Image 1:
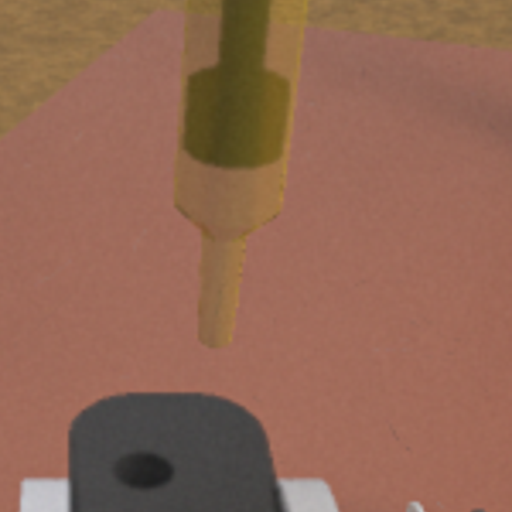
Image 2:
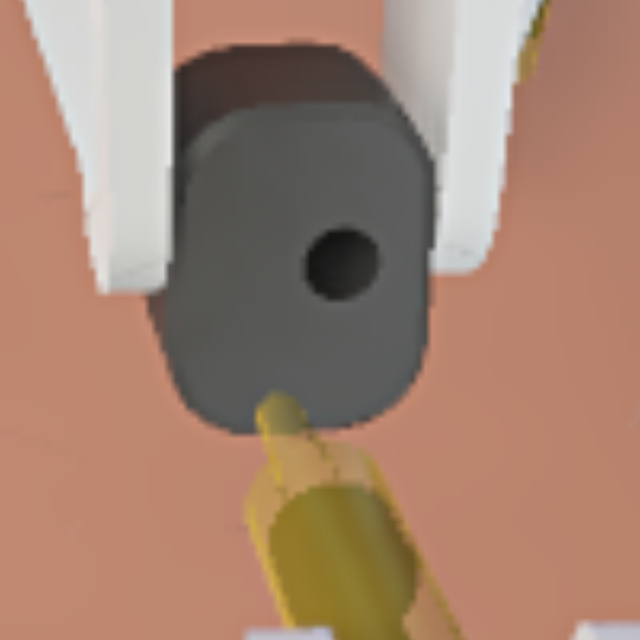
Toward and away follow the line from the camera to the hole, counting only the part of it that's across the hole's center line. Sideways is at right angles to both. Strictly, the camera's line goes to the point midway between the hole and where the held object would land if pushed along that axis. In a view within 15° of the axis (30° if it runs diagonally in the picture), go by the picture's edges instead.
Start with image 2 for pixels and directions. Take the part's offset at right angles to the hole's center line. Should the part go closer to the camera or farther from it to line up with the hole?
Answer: Closer
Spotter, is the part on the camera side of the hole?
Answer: No
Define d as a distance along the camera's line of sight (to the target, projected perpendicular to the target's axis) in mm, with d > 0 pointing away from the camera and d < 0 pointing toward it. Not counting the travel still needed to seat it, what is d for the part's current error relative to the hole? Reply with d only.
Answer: 3.3
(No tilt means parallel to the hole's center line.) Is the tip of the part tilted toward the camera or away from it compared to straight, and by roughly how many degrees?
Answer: Away from the camera, 2°
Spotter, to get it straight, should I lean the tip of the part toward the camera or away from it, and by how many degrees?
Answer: Toward the camera, 2°
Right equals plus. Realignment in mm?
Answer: 9.3 mm
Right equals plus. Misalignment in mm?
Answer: -9.3 mm
